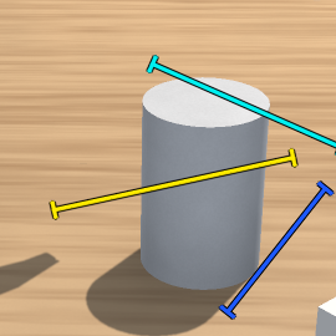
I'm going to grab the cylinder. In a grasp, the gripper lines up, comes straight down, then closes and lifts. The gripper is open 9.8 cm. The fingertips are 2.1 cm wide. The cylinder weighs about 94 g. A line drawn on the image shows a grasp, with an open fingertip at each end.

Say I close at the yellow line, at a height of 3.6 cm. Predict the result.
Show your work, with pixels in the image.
Open fingertips: (54, 210) and (293, 157)
Way in: clear.
The fingers overlap it by 2.9 cm from their tips.
Width at the pads: 4.4 cm
Once gripped, the pads press on it head-on.
Weight: about 94 g
Center of mass: (202, 182), 0.2 cm horizontally from the middle of where it's gripped
The pads can hold that.
Answer: It's held firmly, and lifts cleanly.
